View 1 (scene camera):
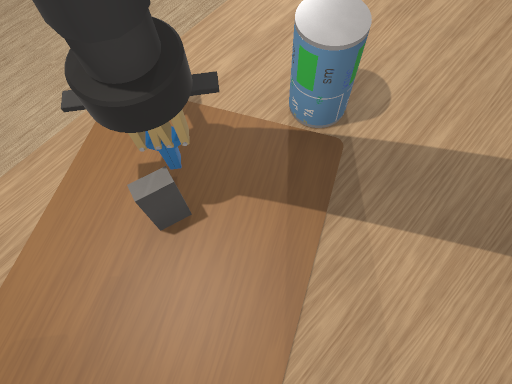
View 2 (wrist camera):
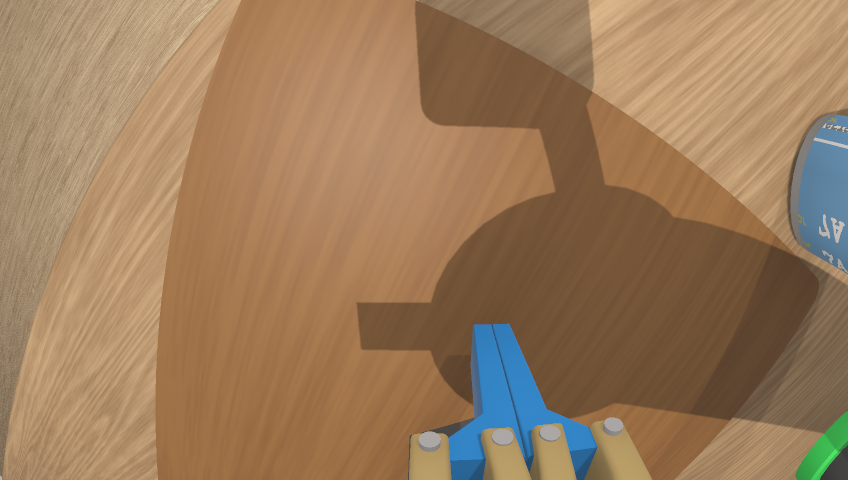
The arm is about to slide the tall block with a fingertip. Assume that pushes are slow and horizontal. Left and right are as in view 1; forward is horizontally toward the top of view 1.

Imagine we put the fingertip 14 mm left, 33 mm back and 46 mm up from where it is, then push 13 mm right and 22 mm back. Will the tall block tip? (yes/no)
yes
